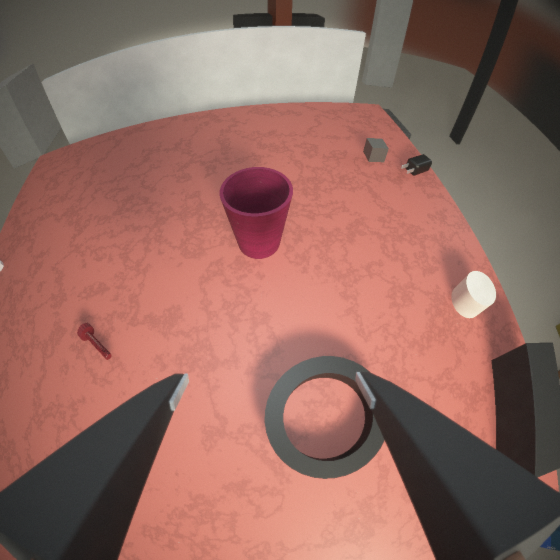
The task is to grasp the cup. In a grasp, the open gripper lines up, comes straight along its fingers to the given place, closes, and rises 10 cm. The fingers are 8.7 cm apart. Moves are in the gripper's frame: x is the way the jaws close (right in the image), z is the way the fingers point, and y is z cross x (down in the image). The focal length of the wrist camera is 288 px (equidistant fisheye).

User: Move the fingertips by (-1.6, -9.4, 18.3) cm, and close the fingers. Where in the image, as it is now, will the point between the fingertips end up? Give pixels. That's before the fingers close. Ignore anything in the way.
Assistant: (256, 210)

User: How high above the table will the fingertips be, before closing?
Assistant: 3.9 cm

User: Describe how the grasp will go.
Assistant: It's held firmly, and lifts cleanly.

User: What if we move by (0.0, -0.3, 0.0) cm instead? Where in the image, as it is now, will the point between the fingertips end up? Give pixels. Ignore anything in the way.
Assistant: (272, 374)

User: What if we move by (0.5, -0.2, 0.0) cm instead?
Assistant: (282, 375)
